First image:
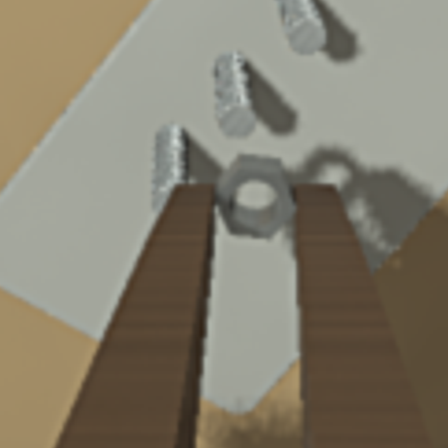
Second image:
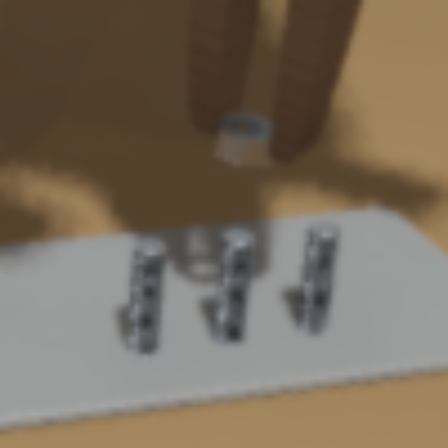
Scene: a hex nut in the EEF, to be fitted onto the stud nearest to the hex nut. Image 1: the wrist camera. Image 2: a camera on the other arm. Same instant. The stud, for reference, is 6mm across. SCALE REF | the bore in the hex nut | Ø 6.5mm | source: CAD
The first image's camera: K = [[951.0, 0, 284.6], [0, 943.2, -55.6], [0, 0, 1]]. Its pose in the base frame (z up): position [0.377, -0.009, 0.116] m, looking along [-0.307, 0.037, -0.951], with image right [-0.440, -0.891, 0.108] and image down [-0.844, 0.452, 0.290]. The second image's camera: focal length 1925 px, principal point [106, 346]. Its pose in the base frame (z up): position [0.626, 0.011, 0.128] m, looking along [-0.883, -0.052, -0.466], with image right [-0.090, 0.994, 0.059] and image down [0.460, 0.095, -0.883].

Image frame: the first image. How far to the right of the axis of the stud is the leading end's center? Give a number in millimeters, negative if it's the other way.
1.2

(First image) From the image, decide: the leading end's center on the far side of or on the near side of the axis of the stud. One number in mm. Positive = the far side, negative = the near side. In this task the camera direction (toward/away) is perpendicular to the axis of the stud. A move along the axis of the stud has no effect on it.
2.5

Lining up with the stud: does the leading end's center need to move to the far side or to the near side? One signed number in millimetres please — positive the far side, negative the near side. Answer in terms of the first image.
-2.5
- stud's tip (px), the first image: [237, 122]
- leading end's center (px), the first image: [255, 186]
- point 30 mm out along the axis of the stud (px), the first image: [252, 238]
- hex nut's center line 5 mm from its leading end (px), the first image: [254, 204]
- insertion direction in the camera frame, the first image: [-0.11, -0.29, 0.95]
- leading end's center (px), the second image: [245, 153]
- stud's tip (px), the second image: [238, 235]
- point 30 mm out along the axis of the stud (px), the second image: [254, 75]
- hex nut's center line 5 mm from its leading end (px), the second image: [249, 127]
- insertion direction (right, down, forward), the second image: [-0.06, 0.88, 0.47]
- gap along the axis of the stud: 14.6 mm
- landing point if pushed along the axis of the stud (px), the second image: [237, 229]
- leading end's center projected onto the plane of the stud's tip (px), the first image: [247, 135]

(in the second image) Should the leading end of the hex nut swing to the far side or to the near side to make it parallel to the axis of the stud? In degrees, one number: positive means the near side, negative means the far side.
6
